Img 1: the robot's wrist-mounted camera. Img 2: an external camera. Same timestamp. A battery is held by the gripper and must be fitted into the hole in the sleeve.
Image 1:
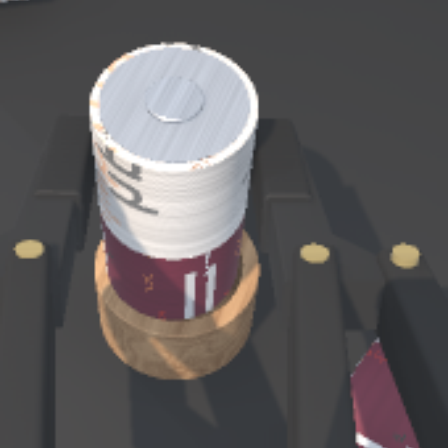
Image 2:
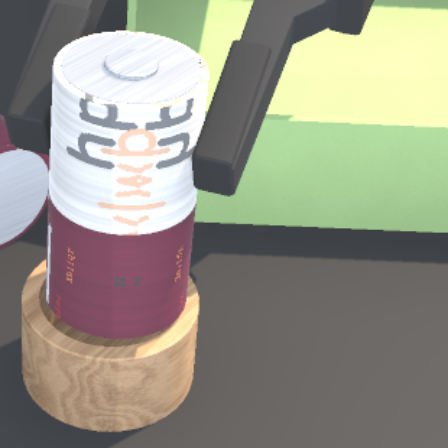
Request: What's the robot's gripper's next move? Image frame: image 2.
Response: Tilt the battery's back end 4° to the near side, pivoting on its tip. Shift the battery 1.2 mm left. Then guide it straight in.
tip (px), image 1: [172, 262]
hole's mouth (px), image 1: [177, 264]
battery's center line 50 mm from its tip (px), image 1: [173, 137]
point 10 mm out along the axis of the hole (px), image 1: [177, 241]
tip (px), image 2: [116, 294]
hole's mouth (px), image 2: [110, 297]
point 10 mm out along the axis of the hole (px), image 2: [111, 264]
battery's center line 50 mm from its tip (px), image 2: [128, 111]
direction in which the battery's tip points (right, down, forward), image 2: [-0.06, 0.83, 0.56]
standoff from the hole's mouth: 1.1 mm
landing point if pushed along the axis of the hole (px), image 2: [115, 298]
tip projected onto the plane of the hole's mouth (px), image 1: [172, 265]

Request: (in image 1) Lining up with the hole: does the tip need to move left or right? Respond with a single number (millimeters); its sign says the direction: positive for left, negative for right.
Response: -1.2
